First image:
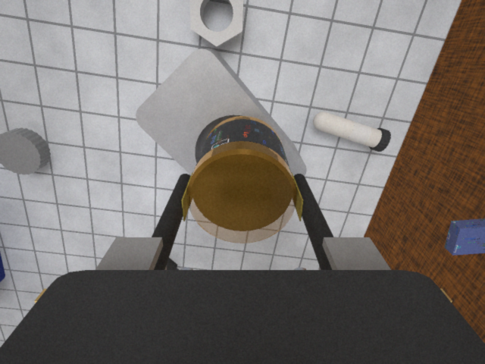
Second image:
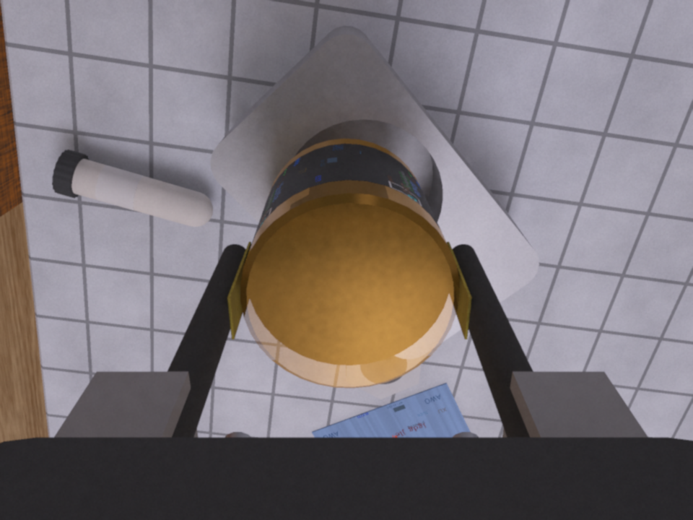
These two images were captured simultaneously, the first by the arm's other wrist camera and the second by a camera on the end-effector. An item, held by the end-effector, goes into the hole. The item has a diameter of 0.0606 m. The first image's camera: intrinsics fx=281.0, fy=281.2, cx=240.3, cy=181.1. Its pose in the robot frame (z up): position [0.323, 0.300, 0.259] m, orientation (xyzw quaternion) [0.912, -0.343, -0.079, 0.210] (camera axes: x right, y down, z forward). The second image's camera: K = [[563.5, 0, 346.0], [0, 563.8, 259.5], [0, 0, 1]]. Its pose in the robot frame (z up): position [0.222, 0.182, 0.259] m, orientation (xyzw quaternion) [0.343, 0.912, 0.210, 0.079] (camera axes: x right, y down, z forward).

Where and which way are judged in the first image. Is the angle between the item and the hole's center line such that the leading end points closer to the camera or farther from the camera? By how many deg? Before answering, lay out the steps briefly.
If it were straight, the item would be seen about 20° from end-on
It's seen about 22° from end-on
Its back end leans 22 - 20 = 2° farther from the camera, so its leading end points closer to the camera
Final answer: 2° closer

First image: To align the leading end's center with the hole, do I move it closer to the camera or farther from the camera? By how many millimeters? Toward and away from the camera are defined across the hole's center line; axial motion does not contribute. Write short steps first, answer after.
The first image: leading end at (243, 154), hole at (234, 154)
The second image: leading end at (345, 216), hole at (362, 200)
Let g be the gap along the axis, d the offset away from the first image's camera, and s the offset to the right in the first image
s ≈ 6.6 mm
In the first image it looks -0.6 mm out along the axis: 0.35 g + 0.94 d - 0.04 s = -0.6
In the second image it looks 5.5 mm out along the axis: 0.34 g - 0.94 d - 0.1 s = 5.5
Solving: g = 8.4 mm, d = -3.5 mm
Final answer: 3.5 mm farther

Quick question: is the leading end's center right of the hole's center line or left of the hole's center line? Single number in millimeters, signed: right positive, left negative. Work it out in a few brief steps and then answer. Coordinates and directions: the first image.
Leading end at (243, 154), hole at (234, 154)
Gap along the axis ≈ 8.5 mm
Pushed straight in, it lands at (243, 150)
Its miss has a component of 8.3 px right
Scale that way ≈ 1.26 px/mm
Offset = 8.3 / 1.26 = 6.6 mm
Final answer: 6.6

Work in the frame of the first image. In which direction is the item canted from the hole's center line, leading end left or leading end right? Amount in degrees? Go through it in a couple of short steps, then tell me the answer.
Leading end at (243, 154)
50 mm back along its center line: (242, 185)
If it were straight, that would be at (243, 183)
The difference has a component of 1.6 px left
At about 1.65 px/mm, that's 1.6 / 1.65 = 1.0 mm
Its back end leans asin(1.0 / 50) = 1° that way, so its leading end points right
Final answer: 1° right
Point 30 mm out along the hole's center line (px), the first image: (233, 169)
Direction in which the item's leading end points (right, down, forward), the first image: [0.02, -0.46, 0.89]
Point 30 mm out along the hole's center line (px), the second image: (364, 229)
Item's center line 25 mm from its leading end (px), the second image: (347, 240)
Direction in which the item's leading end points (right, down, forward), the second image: [-0.02, -0.41, 0.91]
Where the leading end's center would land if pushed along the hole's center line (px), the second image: (345, 208)
